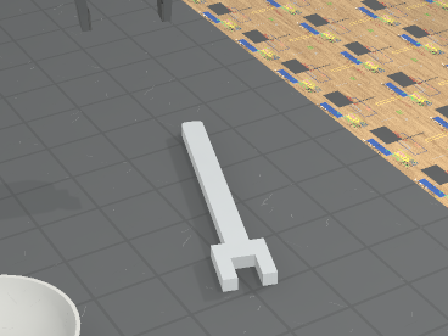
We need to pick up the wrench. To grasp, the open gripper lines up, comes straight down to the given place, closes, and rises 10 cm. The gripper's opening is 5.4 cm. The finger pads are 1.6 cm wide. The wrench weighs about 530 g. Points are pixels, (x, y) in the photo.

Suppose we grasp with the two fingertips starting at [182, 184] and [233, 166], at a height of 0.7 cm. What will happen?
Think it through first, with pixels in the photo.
Way in: clear.
The fingers overlap it by 0.5 cm from their tips.
Width at the pads: 2.6 cm
Once gripped, the pads press on it about 20° from head-on.
Weight: about 530 g
Center of mass: [220, 204], 4.7 cm horizontally from the middle of where it's gripped
That's more twist than the pads can resist.
Answer: It swings in the fingers, since they grip too far from its center of mass.
